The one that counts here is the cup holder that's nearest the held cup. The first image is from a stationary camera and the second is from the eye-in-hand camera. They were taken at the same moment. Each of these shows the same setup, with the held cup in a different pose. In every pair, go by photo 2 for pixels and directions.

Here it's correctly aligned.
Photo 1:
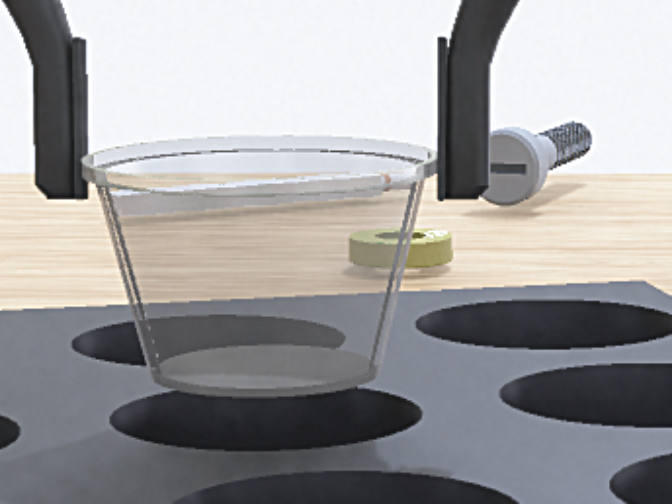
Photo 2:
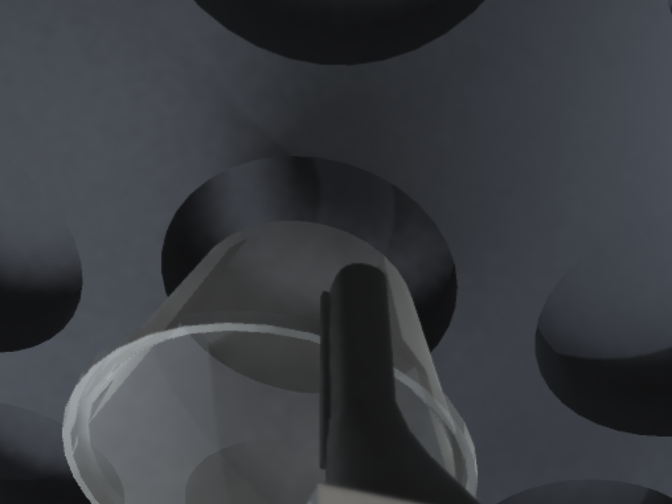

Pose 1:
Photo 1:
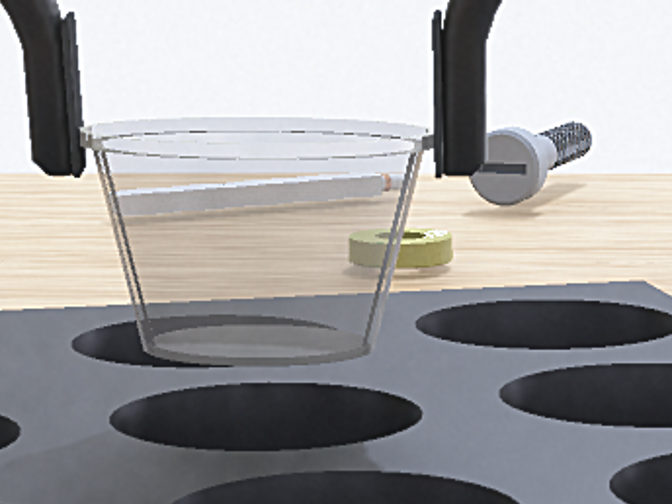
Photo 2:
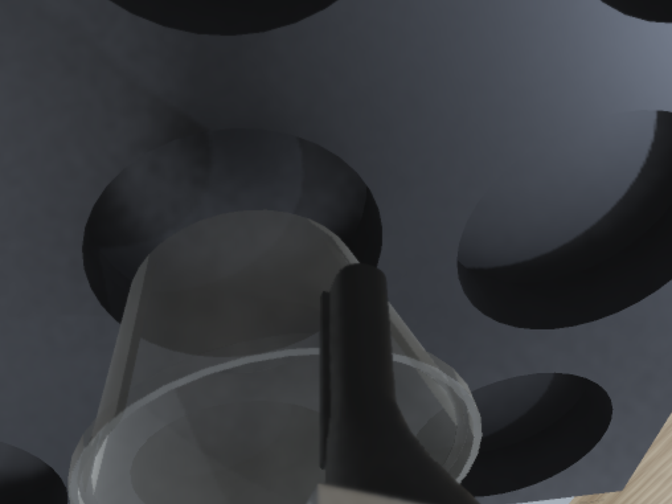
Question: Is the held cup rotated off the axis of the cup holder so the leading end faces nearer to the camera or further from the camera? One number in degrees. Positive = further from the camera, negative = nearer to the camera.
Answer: -2
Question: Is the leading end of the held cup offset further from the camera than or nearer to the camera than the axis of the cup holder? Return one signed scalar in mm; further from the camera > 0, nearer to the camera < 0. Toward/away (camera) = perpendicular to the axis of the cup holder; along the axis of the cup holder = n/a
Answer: -0.7
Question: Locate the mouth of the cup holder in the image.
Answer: (237, 258)
